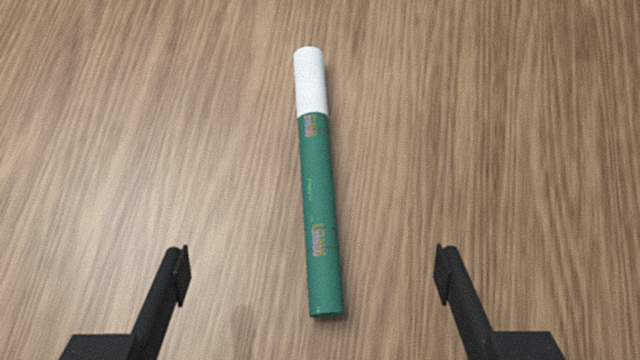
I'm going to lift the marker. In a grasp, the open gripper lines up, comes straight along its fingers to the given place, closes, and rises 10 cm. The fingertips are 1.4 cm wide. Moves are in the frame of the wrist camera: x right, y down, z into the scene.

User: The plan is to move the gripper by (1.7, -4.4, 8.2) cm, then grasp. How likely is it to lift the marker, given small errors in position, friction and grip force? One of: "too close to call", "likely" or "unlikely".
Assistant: likely
